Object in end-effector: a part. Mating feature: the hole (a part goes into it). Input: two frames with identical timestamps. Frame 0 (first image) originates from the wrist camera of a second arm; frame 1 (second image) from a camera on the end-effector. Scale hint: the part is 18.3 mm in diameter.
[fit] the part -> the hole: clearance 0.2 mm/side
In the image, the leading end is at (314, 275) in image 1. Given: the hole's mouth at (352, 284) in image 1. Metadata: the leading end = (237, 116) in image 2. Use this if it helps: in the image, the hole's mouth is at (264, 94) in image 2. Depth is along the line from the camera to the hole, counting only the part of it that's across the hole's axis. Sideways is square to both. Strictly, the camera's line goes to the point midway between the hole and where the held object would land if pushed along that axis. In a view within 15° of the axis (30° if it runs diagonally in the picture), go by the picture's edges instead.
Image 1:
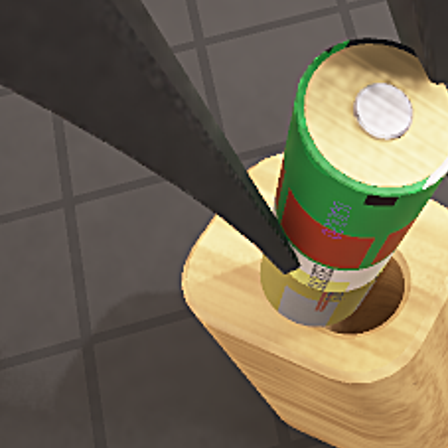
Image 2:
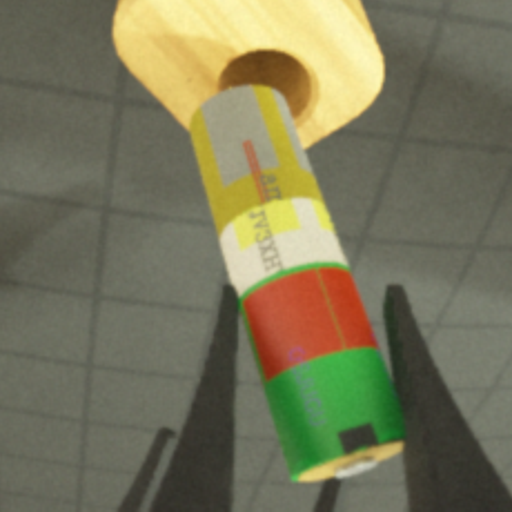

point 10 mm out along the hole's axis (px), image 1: (341, 258)
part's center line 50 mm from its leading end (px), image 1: (360, 167)
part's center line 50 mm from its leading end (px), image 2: (322, 371)
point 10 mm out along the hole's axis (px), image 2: (268, 124)
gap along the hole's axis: 7.8 mm
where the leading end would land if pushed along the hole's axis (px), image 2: (236, 93)
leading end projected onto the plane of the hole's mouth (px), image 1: (324, 295)
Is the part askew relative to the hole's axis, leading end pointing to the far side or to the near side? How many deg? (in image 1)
far side, 19°
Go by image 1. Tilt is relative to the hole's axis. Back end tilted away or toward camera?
toward
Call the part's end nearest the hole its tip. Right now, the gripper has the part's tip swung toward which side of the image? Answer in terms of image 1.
Left
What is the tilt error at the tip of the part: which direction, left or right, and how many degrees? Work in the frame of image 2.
Left, 11°
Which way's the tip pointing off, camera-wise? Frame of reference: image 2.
Toward the camera.
